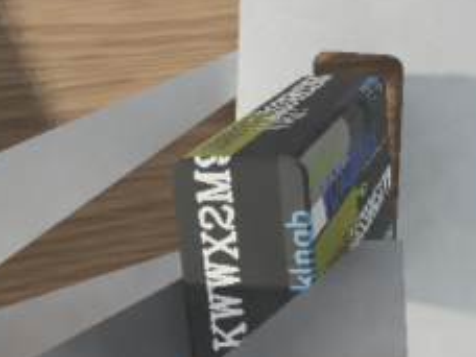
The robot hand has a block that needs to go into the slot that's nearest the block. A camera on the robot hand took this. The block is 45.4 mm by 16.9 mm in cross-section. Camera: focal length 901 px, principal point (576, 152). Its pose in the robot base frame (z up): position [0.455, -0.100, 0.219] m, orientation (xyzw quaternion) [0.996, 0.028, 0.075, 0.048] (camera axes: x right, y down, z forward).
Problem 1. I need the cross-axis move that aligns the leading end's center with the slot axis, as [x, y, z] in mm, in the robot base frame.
[0.1, 3.4, 0.0]

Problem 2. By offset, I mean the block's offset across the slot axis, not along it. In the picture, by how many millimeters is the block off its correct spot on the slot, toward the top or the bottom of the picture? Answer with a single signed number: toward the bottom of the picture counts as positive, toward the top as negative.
+3 mm

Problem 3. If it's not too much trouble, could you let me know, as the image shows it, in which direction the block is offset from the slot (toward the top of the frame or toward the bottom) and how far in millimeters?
Toward the bottom of the frame, 3 mm

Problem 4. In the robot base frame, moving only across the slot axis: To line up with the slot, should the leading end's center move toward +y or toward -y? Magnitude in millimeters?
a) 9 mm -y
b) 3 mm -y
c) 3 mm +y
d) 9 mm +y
c

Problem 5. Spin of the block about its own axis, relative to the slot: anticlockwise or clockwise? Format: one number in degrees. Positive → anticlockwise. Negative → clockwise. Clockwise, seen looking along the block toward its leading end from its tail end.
+4.5

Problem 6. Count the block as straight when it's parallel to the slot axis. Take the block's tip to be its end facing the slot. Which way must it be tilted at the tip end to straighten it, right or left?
left

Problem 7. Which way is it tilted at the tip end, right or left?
right

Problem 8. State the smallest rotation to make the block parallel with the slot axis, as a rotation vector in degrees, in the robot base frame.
[-9, 5, 0]

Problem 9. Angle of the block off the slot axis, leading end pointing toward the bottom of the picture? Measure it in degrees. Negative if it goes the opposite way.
-8.8

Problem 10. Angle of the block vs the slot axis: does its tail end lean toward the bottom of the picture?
Yes

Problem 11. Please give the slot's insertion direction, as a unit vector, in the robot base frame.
[0.00, 0.00, -1.00]
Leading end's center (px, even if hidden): (348, 189)
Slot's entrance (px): (354, 167)
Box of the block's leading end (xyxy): [299, 77, 394, 295]
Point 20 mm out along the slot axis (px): (343, 179)
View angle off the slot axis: 8.5°

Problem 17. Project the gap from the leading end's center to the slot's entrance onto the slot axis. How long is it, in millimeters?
Can't tell exactly when looking along the axis: about 0 to 19 mm. A side view would settle it.
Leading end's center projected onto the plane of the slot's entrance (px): (353, 183)
